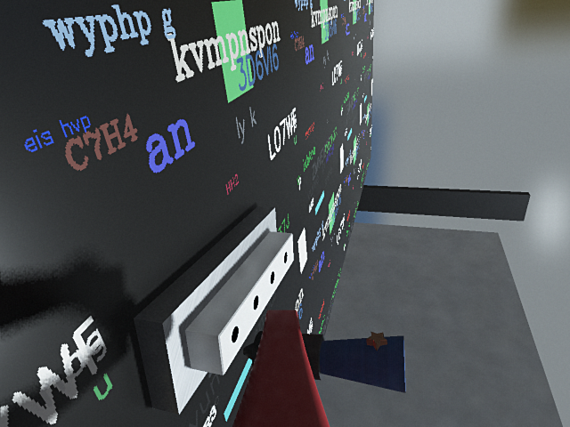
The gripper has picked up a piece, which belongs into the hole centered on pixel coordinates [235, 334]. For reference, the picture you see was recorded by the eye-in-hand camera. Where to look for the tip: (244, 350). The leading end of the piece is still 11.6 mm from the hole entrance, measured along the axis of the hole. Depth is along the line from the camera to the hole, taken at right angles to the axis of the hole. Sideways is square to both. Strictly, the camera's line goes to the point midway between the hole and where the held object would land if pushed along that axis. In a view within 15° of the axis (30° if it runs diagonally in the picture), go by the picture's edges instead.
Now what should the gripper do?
Swing the piece's back end 5° down in the image and 3° farther from the camera, pivoting on its tip. Move the piece 5.1 mm up in the image and 17.1 mm farther from the camera. Then slide it straight in.
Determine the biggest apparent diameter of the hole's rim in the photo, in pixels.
18 px
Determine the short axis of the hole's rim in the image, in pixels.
6 px
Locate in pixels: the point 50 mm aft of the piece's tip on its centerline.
(391, 362)
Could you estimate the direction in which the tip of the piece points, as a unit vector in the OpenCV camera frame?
[-0.96, 0.04, 0.29]
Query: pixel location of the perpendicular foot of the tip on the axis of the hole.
(261, 338)
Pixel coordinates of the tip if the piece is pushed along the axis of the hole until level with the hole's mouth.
(214, 345)
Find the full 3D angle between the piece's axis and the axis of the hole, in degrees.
6°
